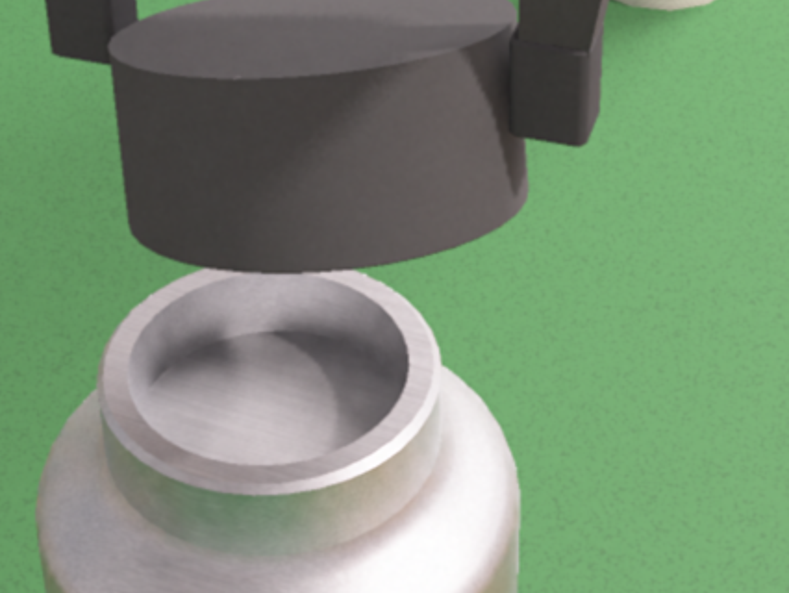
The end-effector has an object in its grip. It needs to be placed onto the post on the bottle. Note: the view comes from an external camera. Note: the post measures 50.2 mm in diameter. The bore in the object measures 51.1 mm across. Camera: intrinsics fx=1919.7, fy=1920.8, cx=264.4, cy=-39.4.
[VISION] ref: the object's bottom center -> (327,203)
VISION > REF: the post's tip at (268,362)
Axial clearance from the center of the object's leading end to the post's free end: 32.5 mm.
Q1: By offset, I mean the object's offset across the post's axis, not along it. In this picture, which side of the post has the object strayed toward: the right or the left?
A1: It has strayed toward the right.

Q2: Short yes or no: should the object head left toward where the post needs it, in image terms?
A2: Yes

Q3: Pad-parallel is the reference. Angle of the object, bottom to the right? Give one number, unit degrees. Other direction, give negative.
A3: 9

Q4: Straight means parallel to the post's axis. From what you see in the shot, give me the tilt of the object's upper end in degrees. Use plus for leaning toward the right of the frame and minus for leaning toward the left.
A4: -2°

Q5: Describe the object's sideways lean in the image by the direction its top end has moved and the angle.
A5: Left, 2°

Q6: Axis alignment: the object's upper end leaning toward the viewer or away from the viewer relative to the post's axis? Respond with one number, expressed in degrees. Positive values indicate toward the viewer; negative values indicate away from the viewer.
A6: -19

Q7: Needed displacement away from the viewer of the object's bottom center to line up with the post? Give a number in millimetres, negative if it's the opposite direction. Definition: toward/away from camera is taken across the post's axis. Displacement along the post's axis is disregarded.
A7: 6

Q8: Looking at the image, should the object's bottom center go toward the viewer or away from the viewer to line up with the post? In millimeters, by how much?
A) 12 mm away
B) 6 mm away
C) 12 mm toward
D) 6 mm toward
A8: B

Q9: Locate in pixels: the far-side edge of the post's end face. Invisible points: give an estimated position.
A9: (264,258)

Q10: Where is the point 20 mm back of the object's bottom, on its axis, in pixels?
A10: (314,59)

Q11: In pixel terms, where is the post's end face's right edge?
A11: (433,353)

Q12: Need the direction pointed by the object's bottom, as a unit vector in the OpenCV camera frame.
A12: [0.09, 0.98, 0.19]

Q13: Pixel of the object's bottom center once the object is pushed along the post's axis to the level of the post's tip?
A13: (335,385)
